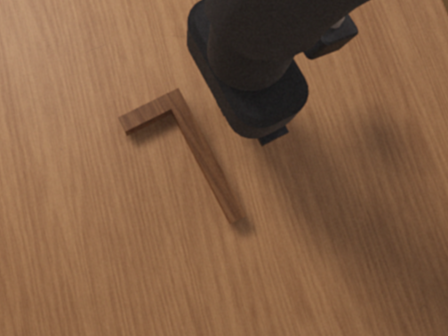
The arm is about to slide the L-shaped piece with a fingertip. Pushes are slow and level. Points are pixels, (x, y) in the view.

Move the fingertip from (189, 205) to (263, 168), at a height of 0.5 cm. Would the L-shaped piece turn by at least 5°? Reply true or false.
true
